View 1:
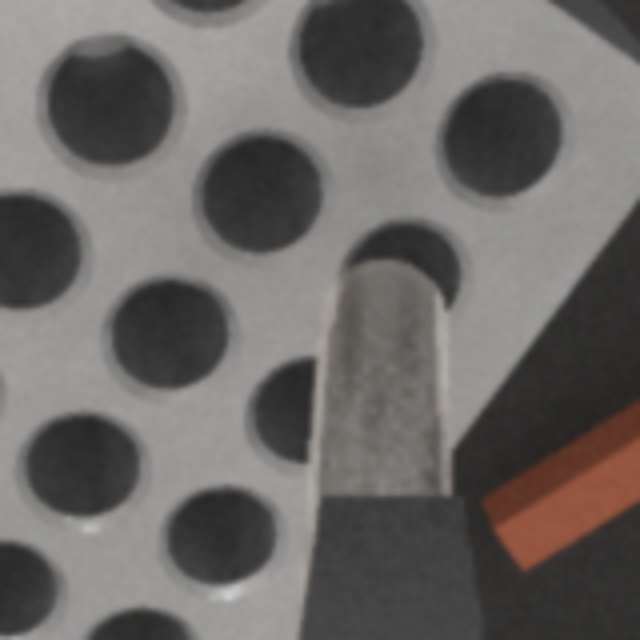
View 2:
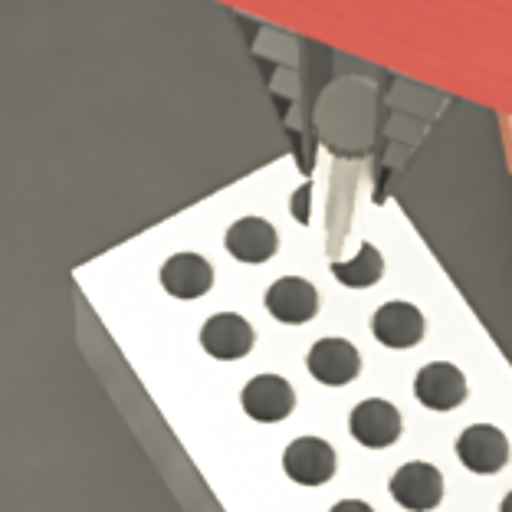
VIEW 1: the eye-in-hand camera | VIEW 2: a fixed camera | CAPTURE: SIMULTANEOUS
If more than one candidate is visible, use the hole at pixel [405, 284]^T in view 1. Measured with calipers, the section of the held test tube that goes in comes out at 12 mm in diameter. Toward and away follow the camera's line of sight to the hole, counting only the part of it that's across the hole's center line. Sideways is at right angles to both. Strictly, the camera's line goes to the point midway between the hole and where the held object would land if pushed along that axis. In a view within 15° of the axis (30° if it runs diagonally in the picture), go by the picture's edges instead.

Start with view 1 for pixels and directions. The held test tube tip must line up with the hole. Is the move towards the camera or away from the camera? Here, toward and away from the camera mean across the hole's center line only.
away

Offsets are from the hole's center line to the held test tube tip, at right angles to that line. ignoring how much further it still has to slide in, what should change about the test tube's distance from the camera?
make it farther

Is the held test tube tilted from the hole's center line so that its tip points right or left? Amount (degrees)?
right, 10°

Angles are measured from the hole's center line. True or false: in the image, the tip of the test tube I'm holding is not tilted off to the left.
True

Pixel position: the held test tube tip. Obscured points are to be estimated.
(383, 313)

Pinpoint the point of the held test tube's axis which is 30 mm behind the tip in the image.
(380, 466)

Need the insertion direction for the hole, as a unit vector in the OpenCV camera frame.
[-0.16, -0.53, 0.83]

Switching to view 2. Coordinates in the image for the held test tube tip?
(335, 238)

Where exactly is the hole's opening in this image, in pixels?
(357, 261)

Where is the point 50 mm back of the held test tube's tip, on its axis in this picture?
(344, 170)

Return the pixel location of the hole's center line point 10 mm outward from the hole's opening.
(361, 242)

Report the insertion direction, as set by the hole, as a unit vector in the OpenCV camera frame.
[-0.02, 0.29, 0.96]

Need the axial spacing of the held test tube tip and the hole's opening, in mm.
18.4 mm

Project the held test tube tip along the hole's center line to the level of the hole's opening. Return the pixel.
(328, 273)

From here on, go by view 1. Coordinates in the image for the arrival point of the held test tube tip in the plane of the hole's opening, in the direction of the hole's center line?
(353, 242)
